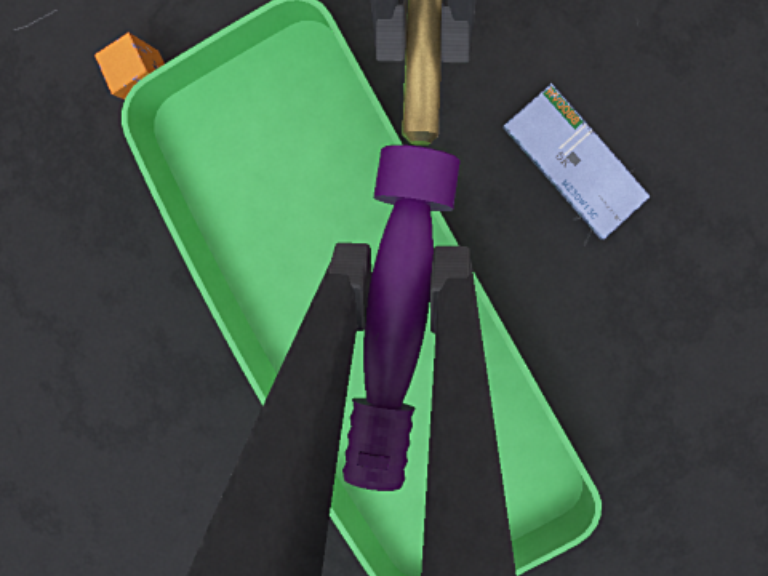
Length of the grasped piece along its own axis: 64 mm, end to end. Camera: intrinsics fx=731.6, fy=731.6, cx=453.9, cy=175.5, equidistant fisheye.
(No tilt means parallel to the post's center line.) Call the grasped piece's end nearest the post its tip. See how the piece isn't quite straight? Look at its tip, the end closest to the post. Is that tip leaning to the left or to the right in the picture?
Right
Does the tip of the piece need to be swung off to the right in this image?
No.
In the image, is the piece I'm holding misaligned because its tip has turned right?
Yes
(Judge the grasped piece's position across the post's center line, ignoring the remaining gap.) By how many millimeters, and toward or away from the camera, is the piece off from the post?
36 mm toward the camera.
